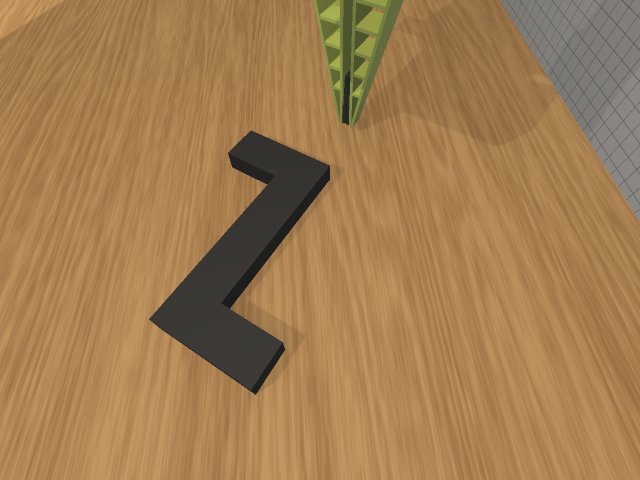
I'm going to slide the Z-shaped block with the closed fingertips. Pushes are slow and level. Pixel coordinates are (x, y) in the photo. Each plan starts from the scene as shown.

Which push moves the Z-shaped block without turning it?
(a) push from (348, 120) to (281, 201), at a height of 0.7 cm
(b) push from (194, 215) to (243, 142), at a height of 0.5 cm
(a)
